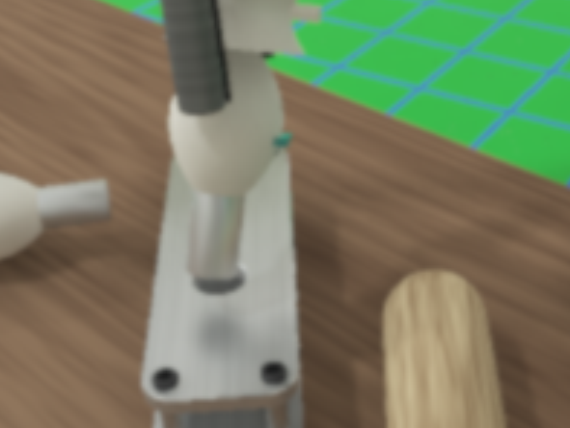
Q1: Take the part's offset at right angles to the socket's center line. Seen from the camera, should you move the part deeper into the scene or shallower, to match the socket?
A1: Deeper

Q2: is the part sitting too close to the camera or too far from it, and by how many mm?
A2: too close to the camera, 10.1 mm

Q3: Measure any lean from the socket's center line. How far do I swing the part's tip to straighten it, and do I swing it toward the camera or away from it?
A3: 21.6°, away from the camera

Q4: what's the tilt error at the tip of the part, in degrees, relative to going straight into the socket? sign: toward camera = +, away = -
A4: +21.6°

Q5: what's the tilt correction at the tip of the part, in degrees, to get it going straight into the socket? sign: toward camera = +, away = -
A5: -21.6°

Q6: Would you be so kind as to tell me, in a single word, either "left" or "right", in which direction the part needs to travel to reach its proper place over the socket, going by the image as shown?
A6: right

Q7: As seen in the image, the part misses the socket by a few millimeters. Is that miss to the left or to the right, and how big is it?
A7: To the left, 1.7 mm

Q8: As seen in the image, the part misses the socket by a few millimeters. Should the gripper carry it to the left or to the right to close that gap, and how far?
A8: To the right, 1.7 mm

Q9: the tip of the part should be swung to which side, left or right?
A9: right

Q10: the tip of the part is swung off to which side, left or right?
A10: left
